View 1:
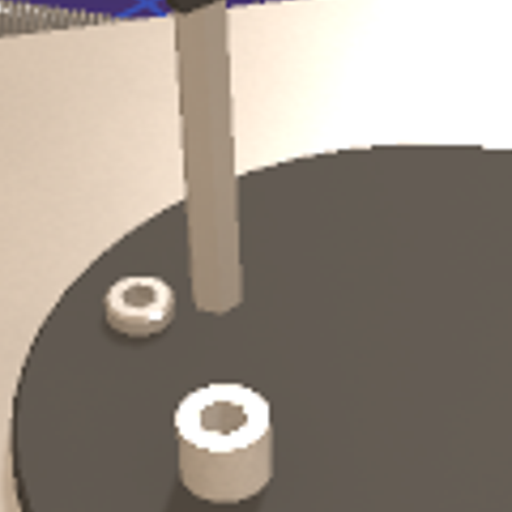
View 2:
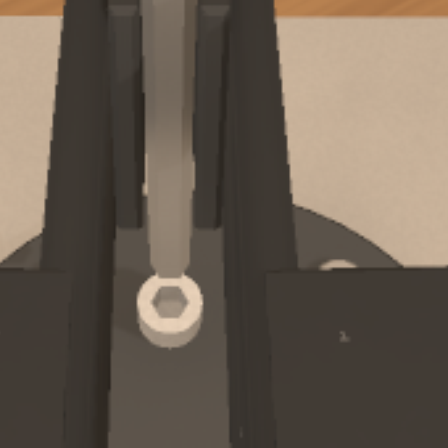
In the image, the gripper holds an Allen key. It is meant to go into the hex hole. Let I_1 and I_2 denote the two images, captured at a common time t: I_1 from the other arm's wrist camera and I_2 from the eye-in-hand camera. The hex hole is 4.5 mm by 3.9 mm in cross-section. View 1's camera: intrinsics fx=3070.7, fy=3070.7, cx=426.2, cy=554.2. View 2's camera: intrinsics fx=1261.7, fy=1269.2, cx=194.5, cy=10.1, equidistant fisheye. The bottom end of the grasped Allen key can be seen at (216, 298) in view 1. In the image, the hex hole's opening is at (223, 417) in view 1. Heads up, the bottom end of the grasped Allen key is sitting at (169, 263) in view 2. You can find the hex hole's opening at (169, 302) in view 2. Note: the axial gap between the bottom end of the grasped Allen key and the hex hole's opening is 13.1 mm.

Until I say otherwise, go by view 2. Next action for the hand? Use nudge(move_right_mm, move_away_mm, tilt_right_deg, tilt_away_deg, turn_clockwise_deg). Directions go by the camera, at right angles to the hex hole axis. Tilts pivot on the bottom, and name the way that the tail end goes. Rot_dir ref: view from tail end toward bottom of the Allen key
nudge(0.0, 0.1, 0, 0, 0)
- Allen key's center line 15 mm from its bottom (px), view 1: (208, 151)
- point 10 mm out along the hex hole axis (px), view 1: (217, 327)
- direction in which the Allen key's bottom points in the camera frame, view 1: [-0.01, 0.68, 0.73]
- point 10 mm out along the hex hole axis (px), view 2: (169, 273)
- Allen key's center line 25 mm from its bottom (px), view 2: (169, 166)
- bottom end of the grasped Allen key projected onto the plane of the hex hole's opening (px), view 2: (169, 302)
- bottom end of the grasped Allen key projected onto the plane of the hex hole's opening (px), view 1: (223, 417)

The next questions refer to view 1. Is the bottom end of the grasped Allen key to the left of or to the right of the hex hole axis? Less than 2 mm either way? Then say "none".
none
